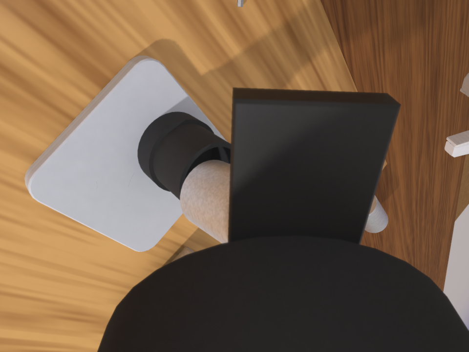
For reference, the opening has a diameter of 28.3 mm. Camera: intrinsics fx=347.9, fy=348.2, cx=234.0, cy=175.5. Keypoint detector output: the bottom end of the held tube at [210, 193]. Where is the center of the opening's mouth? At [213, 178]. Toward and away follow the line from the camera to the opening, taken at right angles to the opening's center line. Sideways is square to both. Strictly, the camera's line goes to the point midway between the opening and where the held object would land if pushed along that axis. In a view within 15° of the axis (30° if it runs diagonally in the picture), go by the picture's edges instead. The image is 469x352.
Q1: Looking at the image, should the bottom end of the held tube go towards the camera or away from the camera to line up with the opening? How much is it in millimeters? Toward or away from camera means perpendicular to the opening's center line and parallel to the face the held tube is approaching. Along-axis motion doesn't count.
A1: Away, 2.9 mm
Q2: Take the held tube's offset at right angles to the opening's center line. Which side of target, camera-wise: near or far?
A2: Near.
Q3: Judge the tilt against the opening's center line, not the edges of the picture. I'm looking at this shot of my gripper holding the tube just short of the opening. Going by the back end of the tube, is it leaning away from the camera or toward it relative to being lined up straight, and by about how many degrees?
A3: Toward the camera, 8.5°
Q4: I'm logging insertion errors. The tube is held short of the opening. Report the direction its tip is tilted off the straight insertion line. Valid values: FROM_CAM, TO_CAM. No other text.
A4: FROM_CAM
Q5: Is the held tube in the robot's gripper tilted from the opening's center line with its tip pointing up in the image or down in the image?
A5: Down
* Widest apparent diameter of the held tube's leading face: 69 px
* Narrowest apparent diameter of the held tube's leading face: 53 px
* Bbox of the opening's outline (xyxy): [183, 146, 239, 207]
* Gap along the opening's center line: 6.9 mm
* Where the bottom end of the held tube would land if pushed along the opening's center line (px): [200, 185]
